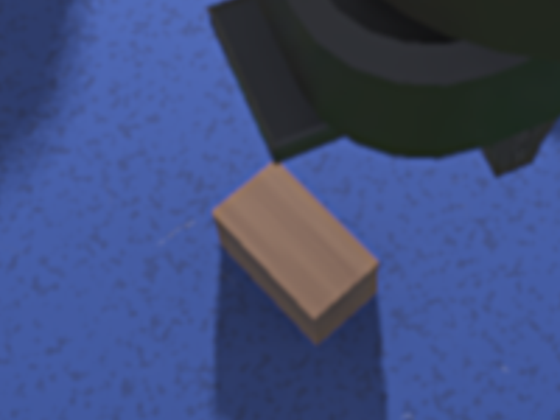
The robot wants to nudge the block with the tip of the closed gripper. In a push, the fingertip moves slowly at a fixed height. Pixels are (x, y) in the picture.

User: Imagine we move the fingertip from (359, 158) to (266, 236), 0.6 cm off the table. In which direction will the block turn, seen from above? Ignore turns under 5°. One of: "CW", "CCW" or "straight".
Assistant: CCW
